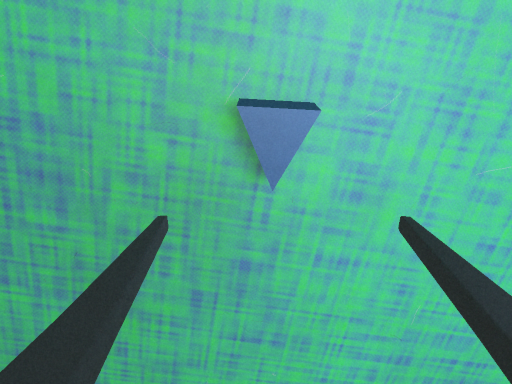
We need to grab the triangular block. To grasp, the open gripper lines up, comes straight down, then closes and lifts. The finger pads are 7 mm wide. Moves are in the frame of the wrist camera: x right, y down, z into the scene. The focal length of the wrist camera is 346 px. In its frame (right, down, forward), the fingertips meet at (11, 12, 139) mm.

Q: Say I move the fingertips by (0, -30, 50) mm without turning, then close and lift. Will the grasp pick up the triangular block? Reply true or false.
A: false

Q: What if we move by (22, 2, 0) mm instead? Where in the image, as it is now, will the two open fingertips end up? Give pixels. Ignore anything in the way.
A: (221, 226) and (453, 227)

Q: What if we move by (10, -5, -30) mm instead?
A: (176, 213) and (469, 214)

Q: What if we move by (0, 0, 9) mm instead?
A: (173, 220) and (390, 220)

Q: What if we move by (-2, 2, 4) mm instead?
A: (165, 224) and (389, 225)
